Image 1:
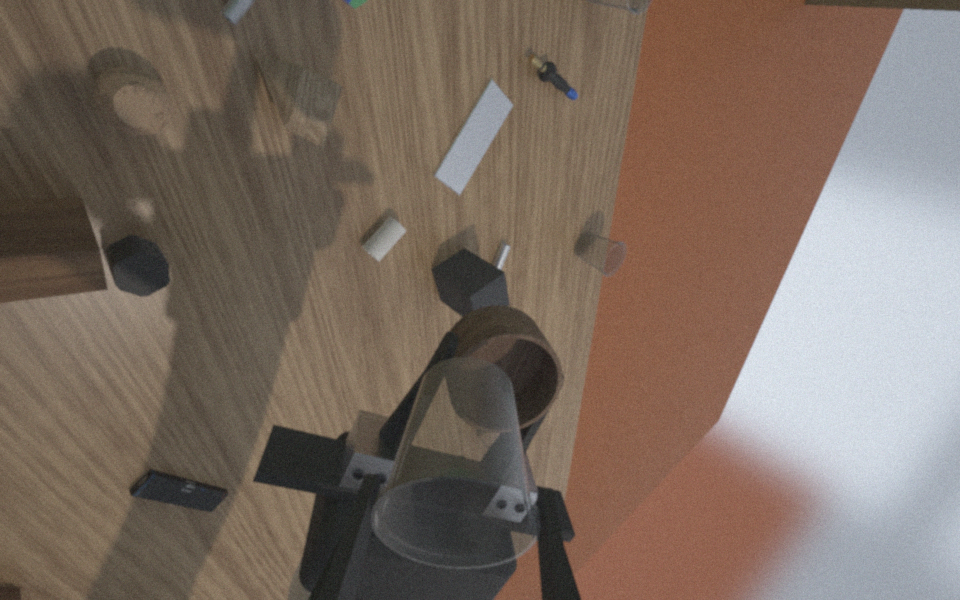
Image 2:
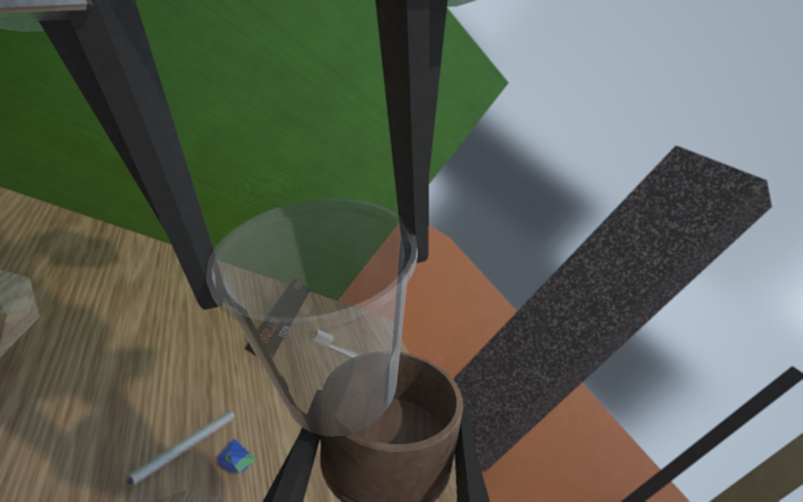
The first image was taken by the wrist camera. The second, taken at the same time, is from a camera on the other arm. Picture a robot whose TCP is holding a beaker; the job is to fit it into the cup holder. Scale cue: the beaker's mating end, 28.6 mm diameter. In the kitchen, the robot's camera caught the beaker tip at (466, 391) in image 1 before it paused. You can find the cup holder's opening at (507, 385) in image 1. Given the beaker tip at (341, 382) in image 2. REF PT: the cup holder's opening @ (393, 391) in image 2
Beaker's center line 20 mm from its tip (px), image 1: (462, 445)
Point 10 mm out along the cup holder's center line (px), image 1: (514, 403)
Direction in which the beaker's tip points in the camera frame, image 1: [0.04, -0.57, 0.82]
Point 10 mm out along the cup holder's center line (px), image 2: (396, 361)
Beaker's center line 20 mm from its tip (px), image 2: (331, 329)
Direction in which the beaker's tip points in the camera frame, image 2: [0.03, 0.81, 0.59]
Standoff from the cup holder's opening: 4 mm
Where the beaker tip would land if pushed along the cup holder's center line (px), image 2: (341, 395)
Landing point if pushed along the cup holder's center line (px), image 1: (464, 383)
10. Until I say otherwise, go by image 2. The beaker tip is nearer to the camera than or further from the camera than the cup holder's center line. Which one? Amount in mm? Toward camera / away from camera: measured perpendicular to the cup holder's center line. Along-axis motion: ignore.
Nearer, 3 mm
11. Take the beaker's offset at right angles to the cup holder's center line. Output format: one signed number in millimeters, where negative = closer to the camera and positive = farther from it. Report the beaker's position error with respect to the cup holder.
-3
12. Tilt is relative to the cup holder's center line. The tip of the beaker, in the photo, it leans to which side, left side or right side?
right
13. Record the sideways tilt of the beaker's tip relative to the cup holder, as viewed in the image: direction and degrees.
Right, 7.2°
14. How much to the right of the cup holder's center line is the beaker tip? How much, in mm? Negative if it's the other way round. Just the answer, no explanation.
-14
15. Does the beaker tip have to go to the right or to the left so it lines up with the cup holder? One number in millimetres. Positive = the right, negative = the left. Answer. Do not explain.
14
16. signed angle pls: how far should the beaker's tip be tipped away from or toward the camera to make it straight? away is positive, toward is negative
-15.6°
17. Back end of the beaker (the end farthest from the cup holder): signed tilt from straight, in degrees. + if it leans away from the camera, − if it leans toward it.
-15.6°
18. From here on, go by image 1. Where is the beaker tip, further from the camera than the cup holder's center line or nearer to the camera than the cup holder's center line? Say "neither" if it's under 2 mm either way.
Nearer
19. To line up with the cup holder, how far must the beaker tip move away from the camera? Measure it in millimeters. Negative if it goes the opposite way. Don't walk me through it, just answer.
6
